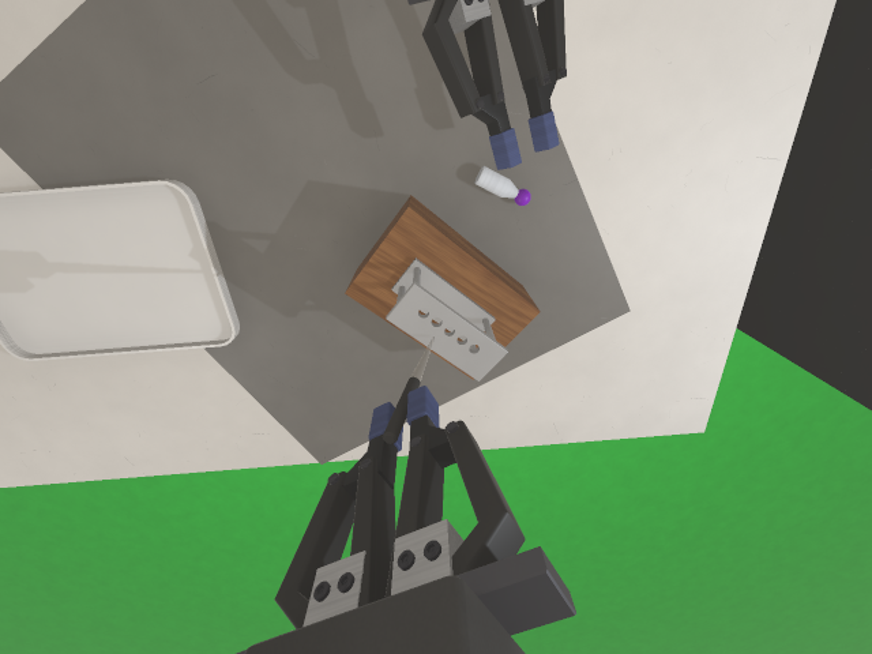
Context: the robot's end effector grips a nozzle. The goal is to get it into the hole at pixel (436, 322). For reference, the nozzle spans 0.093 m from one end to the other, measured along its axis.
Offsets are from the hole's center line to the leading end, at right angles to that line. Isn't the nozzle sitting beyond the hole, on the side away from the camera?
Yes
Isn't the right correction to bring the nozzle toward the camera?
Yes
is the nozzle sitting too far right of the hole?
no
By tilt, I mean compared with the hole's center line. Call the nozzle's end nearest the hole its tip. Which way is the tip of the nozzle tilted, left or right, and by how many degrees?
Right, 13 degrees
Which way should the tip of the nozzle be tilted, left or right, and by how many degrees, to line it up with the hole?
Left, 13 degrees
